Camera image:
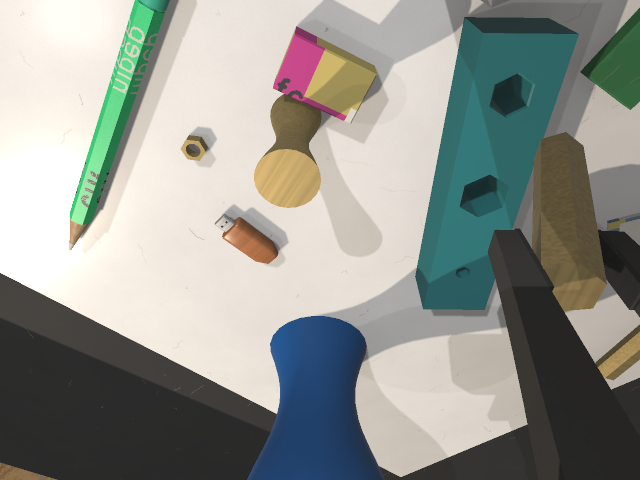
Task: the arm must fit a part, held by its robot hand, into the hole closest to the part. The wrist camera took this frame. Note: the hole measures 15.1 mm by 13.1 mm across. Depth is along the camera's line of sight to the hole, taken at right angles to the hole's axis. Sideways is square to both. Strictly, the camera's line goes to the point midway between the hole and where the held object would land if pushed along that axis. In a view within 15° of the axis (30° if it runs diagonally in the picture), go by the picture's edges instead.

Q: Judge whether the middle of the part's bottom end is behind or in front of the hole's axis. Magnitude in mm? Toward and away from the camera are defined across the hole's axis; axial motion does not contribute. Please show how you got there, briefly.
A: Tip at (558, 152), hole at (511, 95)
Gap along the axis ≈ 30.0 mm
Pushed straight in, it lands at (524, 115)
Its miss has a component of 23.2 px away from the viewer
Scale that way ≈ 2.37 px/mm
Offset = 23.2 / 2.37 = 9.8 mm
=> Behind, 9.8 mm

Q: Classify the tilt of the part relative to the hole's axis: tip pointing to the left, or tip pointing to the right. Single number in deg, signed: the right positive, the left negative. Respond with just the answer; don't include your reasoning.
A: 14
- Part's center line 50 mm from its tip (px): (564, 245)
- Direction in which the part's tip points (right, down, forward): [0.37, -0.58, 0.73]
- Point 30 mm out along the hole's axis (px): (544, 130)
